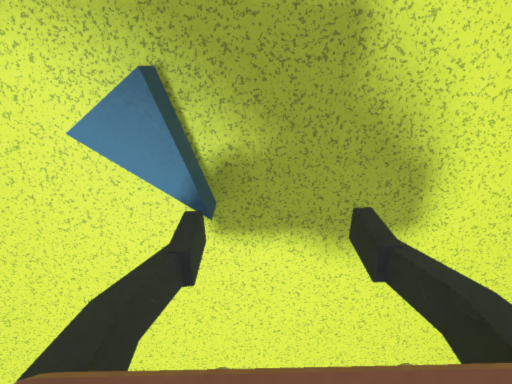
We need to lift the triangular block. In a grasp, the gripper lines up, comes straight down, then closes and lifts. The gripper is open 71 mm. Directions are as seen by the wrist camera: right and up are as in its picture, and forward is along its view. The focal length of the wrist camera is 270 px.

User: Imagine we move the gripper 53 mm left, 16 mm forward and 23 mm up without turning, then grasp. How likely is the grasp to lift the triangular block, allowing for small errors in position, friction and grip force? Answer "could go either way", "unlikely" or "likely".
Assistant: likely

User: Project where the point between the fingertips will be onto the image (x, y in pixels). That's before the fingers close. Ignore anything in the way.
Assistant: (178, 180)

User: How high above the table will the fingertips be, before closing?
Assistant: 5 mm

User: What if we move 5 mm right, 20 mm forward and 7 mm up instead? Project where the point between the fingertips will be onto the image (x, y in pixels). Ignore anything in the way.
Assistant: (282, 208)
